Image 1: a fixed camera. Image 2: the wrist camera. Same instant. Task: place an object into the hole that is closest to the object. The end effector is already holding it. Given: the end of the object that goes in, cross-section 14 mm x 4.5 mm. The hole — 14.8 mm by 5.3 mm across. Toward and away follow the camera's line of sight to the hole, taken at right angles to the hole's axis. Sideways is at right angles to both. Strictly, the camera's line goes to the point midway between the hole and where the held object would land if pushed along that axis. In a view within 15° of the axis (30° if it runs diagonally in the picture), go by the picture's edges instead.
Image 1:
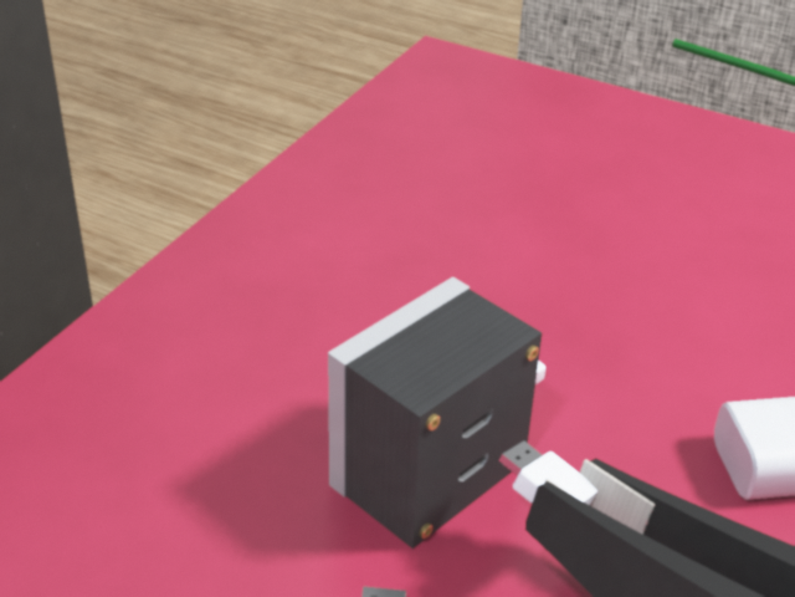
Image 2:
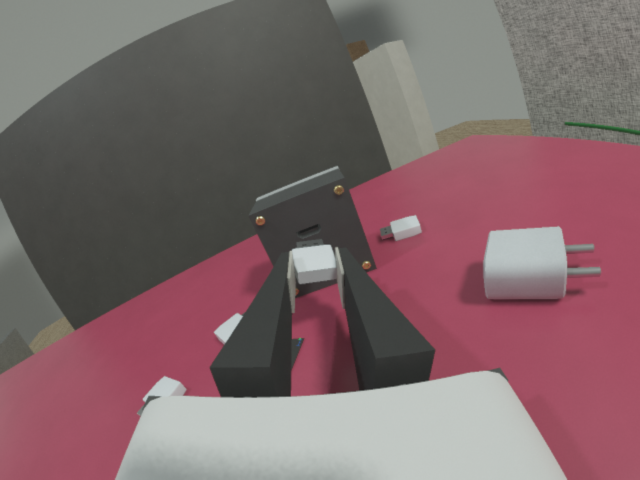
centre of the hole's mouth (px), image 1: (477, 424)
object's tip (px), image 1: (510, 451)
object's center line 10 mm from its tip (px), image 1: (533, 470)
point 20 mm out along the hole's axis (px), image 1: (523, 455)
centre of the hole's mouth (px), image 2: (309, 231)
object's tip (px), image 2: (309, 243)
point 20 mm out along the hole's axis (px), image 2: (309, 244)
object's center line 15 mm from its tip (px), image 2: (313, 258)
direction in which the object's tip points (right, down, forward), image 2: [-0.16, -0.51, 0.85]
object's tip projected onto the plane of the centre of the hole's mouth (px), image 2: (308, 234)
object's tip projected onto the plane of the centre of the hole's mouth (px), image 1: (475, 428)

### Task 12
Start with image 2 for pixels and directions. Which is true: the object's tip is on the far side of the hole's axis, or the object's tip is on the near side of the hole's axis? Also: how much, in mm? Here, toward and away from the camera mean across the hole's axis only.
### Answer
1.4 mm to the far side

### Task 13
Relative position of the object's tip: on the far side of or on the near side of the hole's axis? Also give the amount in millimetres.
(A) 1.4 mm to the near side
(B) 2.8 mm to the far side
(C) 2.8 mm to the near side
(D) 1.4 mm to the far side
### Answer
D

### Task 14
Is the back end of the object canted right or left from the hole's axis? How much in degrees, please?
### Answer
6 degrees right

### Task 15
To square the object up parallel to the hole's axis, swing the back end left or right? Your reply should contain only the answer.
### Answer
left

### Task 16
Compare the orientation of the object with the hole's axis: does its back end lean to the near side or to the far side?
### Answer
far side

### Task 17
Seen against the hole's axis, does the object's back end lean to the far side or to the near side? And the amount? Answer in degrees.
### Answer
9 degrees to the far side

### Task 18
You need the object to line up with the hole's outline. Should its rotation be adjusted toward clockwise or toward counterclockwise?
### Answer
It should be adjusted toward counterclockwise.

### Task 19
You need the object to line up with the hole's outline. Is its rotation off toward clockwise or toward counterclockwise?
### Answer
It's off toward clockwise.
